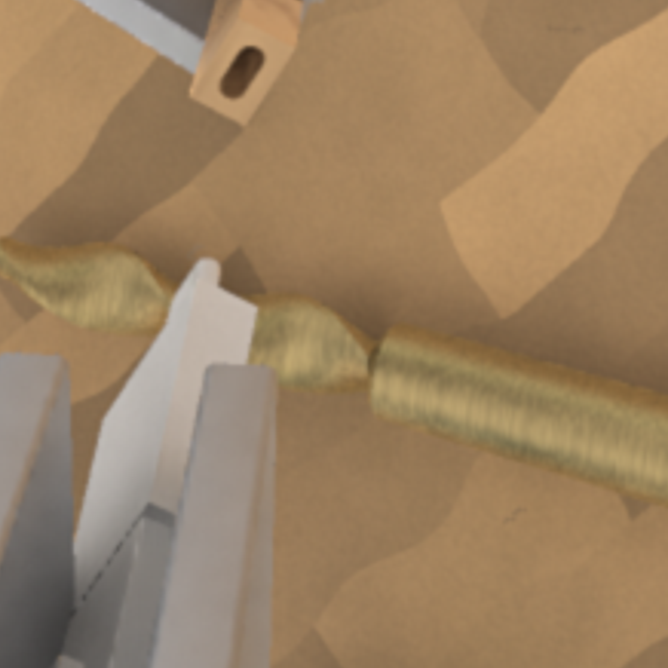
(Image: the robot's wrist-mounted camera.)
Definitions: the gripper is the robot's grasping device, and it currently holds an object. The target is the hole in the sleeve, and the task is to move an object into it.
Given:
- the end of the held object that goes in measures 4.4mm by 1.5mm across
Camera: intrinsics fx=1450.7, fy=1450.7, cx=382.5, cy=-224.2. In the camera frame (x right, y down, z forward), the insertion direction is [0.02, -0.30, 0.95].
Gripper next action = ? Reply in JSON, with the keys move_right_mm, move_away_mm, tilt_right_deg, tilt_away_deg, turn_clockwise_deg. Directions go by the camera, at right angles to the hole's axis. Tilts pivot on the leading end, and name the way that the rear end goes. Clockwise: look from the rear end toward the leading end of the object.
{"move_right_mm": -0.2, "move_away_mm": -0.1, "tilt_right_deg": 0, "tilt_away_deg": 0, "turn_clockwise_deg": 0}

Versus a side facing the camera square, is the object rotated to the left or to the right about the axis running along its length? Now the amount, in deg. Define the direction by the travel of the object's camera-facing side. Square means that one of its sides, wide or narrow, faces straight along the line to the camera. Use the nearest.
18° right
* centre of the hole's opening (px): (241, 72)
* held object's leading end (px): (196, 285)
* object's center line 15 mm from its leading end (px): (154, 478)
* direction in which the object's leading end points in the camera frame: [0.02, -0.30, 0.95]
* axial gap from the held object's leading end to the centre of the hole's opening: 2.5 cm
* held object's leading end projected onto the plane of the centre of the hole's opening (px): (243, 74)
